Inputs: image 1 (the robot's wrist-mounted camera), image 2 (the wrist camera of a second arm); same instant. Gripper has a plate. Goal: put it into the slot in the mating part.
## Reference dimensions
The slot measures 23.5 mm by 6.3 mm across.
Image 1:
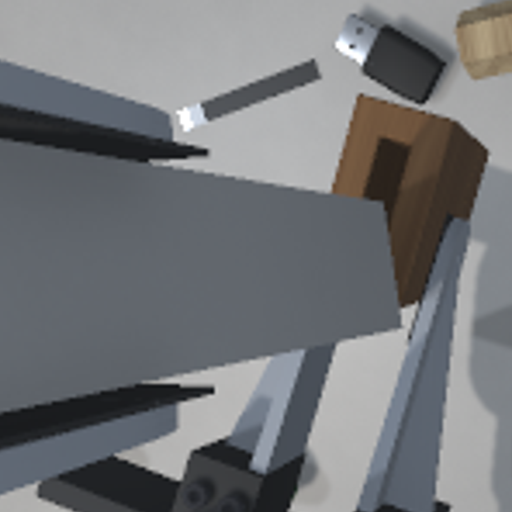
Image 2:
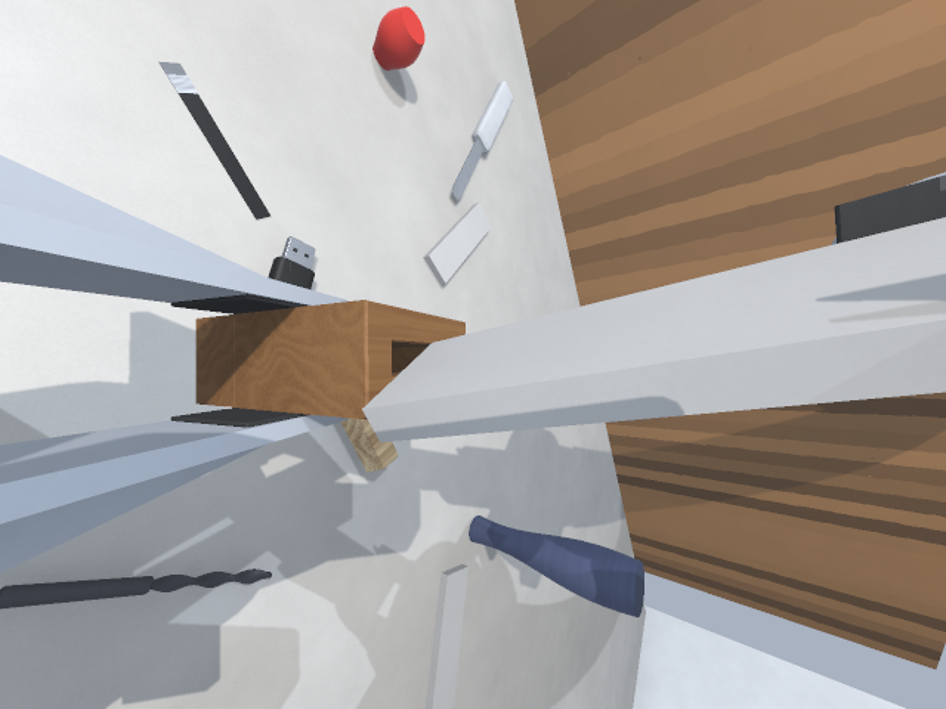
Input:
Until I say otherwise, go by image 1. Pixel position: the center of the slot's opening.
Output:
(378, 201)

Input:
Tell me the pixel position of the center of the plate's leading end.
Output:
(379, 267)

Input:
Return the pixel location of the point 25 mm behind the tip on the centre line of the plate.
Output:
(307, 269)

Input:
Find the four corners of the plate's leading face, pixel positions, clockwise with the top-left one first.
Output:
(355, 208), (383, 202), (403, 328), (374, 332)

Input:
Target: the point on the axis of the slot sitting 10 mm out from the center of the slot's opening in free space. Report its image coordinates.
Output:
(362, 198)

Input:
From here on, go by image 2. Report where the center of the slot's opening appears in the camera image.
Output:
(428, 358)

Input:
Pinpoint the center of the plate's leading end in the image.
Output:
(409, 384)

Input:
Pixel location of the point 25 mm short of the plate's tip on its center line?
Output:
(551, 359)

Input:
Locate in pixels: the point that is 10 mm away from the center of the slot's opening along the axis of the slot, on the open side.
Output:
(471, 358)

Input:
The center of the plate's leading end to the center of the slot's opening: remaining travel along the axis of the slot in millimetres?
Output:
3.4 mm

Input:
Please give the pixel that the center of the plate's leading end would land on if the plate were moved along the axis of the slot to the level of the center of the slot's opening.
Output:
(393, 384)

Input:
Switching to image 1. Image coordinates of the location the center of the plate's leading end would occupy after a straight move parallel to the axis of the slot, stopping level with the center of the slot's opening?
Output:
(383, 267)

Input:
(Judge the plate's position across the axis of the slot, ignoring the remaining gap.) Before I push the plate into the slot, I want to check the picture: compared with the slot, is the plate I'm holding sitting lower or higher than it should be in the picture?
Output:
lower

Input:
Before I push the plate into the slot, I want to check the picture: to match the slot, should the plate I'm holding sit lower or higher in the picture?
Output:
higher

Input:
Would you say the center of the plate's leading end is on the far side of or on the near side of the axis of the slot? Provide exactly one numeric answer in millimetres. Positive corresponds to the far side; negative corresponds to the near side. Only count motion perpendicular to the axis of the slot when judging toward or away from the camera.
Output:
-1.3

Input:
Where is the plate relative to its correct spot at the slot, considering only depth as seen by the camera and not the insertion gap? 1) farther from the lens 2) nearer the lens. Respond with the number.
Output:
2

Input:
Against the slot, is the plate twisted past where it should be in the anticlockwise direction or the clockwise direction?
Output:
anticlockwise

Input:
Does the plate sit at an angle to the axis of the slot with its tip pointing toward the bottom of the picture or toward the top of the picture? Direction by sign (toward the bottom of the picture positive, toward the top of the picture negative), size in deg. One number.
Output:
+1

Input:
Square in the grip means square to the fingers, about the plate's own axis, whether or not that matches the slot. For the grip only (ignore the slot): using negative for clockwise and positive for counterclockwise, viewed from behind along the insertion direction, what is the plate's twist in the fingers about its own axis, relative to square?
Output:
8°

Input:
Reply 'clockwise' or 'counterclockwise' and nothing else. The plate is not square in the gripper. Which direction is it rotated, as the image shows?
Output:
counterclockwise

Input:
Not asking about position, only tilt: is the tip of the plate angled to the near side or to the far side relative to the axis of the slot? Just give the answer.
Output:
Near side

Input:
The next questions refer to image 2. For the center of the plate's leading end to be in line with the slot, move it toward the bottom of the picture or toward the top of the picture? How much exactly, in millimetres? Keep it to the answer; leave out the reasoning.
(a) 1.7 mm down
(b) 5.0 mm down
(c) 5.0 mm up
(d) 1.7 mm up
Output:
c

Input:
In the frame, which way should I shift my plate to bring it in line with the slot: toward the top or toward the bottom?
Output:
top
